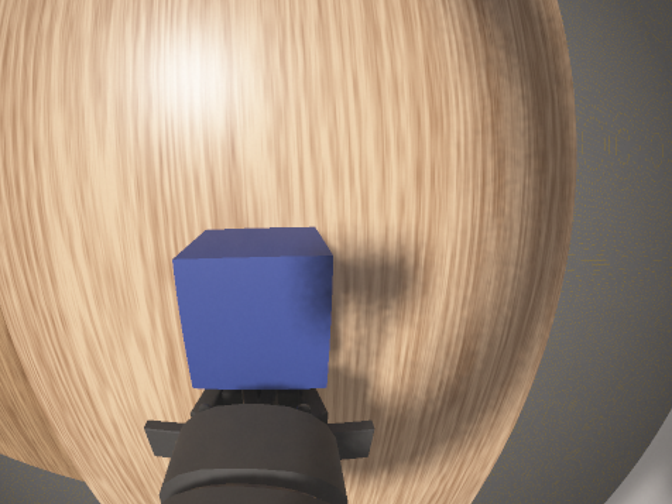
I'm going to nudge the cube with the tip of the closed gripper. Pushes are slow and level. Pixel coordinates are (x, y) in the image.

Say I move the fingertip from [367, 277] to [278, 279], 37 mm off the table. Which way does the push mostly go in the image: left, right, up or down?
left

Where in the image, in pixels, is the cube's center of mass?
[259, 300]

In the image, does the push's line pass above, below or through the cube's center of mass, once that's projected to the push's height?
Above it

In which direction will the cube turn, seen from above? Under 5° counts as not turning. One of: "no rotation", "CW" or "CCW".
CCW
